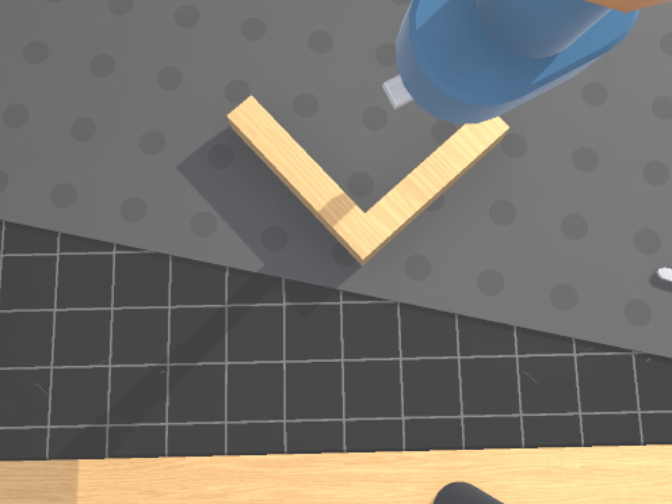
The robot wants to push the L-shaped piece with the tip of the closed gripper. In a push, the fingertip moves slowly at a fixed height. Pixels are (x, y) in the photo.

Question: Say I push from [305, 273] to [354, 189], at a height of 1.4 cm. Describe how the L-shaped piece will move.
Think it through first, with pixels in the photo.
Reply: In the photo, it goes mostly up.
The center of mass is at [365, 178].
The push's line passes through the center of mass.
Pushing up, through the center of mass, slides it with almost no turn.
Answer: It slides along with almost no turn.
